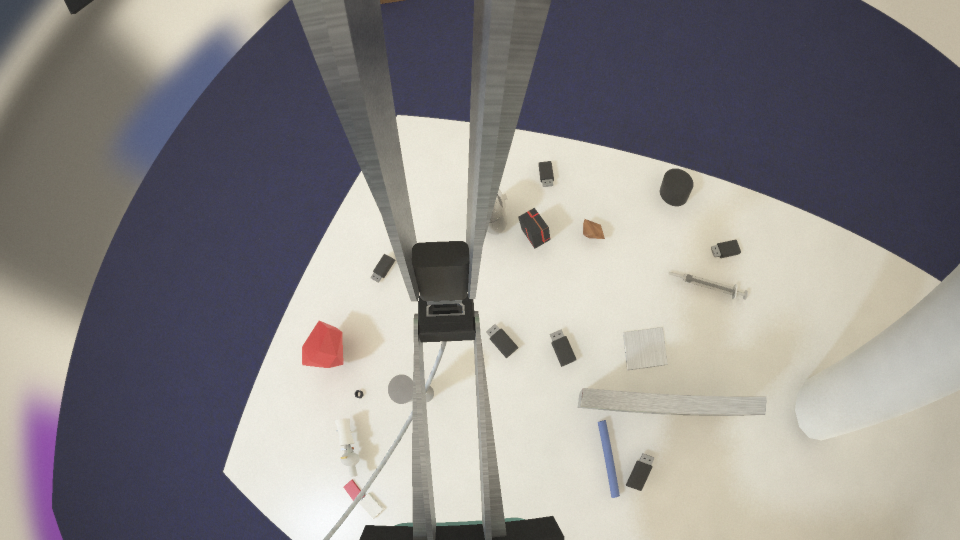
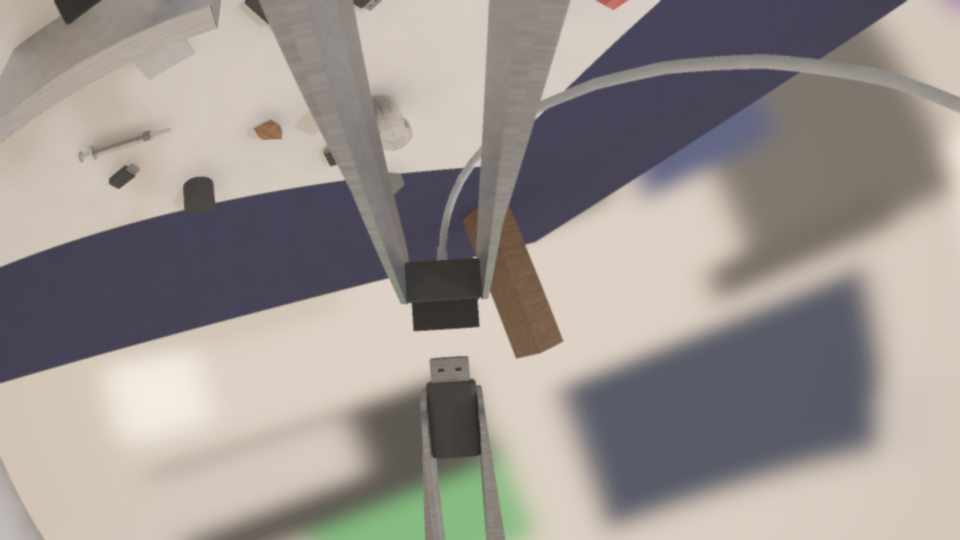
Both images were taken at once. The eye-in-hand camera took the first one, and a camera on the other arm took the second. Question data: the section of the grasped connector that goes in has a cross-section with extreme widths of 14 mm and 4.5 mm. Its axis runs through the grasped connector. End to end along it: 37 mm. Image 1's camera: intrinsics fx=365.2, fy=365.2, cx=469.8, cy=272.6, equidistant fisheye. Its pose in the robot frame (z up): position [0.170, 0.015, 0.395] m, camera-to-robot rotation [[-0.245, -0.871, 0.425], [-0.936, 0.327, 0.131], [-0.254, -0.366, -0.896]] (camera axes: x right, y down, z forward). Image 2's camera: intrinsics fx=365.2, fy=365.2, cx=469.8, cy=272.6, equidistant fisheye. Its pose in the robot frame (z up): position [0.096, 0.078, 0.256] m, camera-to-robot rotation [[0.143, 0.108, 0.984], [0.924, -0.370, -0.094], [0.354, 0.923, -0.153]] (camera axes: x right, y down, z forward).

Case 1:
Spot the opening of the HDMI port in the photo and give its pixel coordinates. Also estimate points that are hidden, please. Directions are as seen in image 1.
(445, 308)
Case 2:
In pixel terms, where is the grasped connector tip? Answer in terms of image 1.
(444, 299)
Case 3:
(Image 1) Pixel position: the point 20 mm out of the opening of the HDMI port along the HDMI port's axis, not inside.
(443, 289)
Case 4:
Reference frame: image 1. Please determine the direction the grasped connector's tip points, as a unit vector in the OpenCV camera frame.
[-0.03, 0.44, 0.90]
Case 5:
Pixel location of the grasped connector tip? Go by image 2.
(449, 357)
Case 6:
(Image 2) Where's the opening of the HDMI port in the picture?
(446, 329)
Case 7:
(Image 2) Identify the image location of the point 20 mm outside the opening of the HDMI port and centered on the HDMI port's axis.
(451, 383)
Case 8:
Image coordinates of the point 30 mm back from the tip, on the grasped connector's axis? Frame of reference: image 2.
(455, 435)
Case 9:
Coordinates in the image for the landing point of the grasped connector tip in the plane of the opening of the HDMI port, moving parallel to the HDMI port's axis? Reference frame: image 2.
(446, 329)
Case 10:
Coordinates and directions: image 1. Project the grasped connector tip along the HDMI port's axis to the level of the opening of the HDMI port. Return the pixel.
(445, 308)
